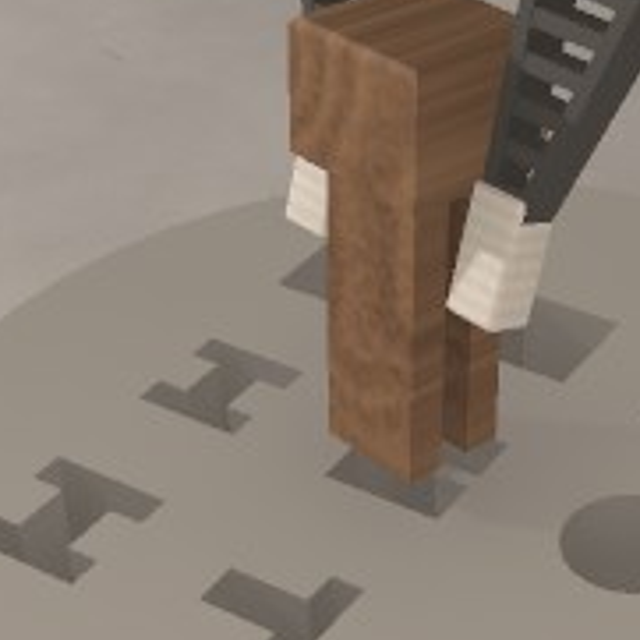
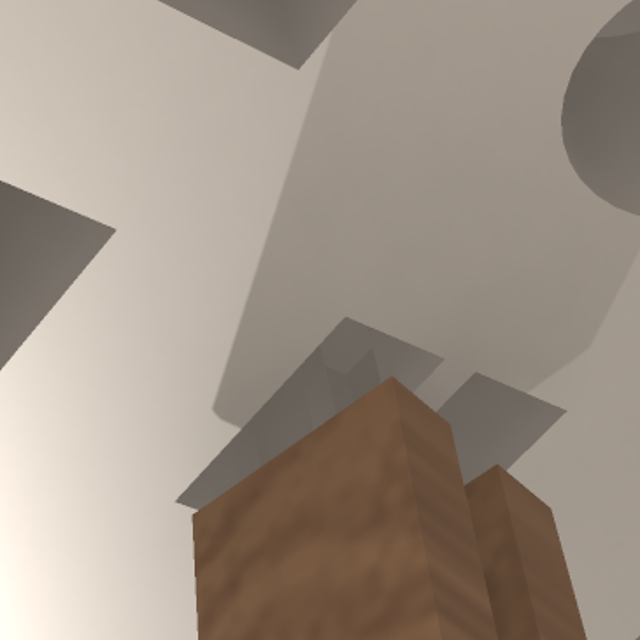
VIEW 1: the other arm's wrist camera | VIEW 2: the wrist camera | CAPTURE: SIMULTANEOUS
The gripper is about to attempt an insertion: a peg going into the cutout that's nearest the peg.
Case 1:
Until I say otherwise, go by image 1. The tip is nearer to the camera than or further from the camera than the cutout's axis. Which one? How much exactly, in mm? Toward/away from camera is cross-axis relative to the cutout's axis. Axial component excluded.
1 mm further
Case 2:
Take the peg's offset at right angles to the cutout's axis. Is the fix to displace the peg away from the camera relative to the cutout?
No
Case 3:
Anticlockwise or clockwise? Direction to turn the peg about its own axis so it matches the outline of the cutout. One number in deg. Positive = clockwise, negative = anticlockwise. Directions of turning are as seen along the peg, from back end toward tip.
-13
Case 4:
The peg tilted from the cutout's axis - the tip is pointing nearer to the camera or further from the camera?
nearer
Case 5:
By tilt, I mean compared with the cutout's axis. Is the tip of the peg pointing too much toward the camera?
Yes
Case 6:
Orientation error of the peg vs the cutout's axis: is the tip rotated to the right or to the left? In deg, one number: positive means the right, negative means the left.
-4
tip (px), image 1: [412, 437]
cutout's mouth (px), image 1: [417, 459]
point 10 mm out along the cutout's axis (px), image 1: [414, 406]
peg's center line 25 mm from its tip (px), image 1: [415, 291]
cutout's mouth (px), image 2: [372, 456]
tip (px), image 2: [372, 505]
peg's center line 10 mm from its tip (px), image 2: [392, 626]
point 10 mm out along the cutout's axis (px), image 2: [401, 575]
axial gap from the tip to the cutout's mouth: 4 mm
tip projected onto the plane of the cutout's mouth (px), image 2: [362, 462]
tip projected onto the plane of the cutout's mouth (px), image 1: [413, 457]
